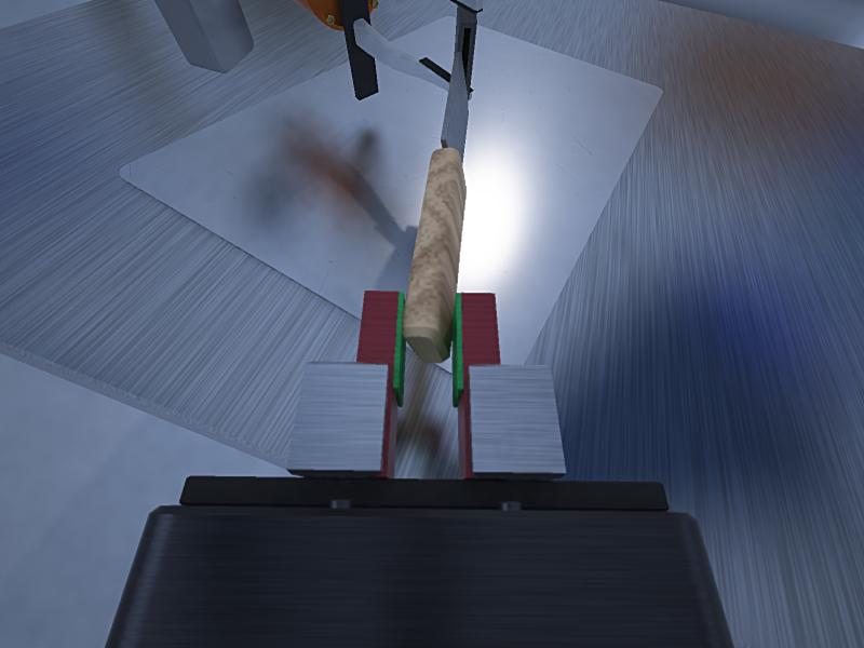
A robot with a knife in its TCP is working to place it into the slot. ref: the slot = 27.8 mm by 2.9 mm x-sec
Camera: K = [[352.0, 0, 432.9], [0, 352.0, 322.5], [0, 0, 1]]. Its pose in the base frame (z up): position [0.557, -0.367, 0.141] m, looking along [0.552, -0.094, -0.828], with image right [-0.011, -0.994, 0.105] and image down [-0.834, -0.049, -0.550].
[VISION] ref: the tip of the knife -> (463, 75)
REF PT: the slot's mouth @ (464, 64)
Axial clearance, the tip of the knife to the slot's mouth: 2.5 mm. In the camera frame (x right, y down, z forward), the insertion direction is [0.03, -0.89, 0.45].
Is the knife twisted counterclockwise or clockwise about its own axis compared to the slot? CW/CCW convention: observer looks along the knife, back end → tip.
Counterclockwise
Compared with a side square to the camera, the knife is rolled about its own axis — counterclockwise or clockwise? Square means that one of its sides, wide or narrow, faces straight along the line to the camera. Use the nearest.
Counterclockwise
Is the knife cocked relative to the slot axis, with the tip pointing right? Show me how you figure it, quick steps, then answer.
Tip at (463, 75)
50 mm back along its center line: (453, 146)
If it were straight, that would be at (464, 147)
The difference has a component of 10.4 px left
At about 2.48 px/mm, that's 10.4 / 2.48 = 4.2 mm
Its back end leans asin(4.2 / 50) = 5° that way, so its tip points right
Answer: Yes
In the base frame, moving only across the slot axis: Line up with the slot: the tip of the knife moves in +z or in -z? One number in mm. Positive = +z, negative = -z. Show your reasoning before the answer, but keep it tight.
Move right ≈ 0.5 mm, along [-0.05, -0.98, 0.19]
Move away from the camera ≈ -3.5 mm, along [0.11, -0.19, -0.97]
z: 0.5 × 0.19 + -3.5 × -0.97 = 3.5 mm
Answer: 3.5
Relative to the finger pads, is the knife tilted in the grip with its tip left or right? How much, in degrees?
6° right
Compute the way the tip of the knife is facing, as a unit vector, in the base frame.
[0.99, -0.12, 0.13]
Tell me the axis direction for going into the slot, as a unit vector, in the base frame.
[0.99, -0.03, 0.12]
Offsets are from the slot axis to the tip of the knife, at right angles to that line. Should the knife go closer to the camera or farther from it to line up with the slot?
Closer
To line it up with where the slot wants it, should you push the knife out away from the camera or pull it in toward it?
Pull in
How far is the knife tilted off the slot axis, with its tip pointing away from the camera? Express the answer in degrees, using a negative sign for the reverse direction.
0
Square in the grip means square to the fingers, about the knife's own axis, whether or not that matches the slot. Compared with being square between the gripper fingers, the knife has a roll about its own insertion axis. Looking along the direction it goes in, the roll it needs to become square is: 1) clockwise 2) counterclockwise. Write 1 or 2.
1
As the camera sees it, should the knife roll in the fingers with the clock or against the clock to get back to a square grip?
with the clock
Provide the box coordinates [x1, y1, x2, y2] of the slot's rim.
[458, 28, 471, 95]
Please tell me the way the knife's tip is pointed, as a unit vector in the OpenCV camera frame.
[0.12, -0.89, 0.45]
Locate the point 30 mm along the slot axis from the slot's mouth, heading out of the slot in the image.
(464, 104)
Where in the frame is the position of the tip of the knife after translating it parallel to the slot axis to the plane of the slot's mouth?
(463, 72)
